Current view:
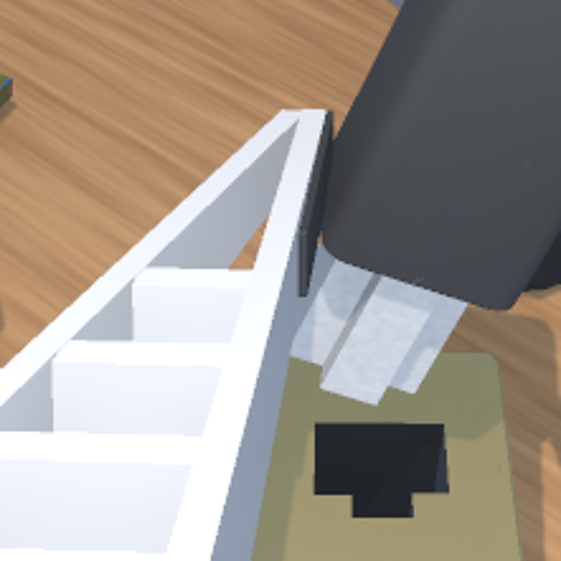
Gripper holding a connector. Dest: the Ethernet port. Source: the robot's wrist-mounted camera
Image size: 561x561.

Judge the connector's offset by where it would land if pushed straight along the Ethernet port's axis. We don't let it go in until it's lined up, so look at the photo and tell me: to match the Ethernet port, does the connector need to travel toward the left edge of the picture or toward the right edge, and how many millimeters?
Toward the right edge, 3.6 mm
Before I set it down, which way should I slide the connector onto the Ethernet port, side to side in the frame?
Right
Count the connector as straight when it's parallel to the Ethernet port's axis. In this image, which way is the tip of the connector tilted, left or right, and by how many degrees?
Left, 17 degrees
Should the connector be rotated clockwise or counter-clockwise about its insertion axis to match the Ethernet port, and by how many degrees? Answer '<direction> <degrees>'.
counter-clockwise 5
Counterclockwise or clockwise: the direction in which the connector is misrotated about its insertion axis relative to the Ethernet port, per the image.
clockwise
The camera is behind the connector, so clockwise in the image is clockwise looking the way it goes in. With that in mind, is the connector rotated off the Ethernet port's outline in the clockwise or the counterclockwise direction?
It's rotated off in the clockwise direction.
